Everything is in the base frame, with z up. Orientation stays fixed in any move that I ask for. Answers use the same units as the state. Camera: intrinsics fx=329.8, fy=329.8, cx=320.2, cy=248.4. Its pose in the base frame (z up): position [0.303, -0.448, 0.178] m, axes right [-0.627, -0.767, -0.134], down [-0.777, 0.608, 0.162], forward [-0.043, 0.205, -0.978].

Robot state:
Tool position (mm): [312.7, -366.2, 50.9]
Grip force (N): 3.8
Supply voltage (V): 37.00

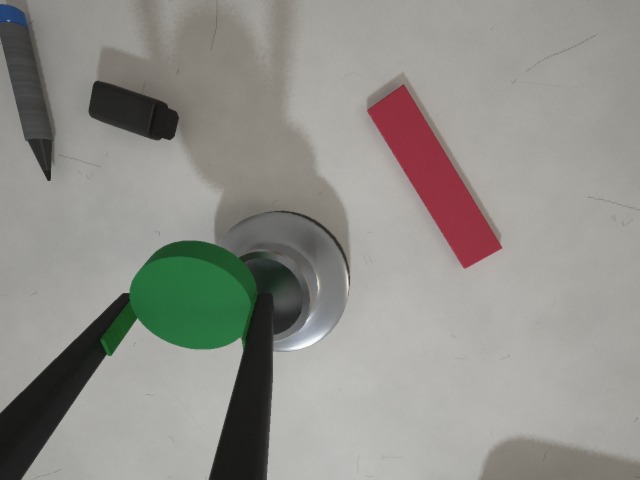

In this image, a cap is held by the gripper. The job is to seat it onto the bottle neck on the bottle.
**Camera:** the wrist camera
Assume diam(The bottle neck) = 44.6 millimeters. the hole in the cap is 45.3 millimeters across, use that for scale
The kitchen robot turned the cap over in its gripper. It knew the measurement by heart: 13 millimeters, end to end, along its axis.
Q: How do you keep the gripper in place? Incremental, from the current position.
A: [0.0, 0.0, 0.0]
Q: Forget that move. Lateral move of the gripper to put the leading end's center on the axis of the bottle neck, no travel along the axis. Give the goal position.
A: [292.3, -381.6, 50.9]
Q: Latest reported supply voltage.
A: 37.00 V
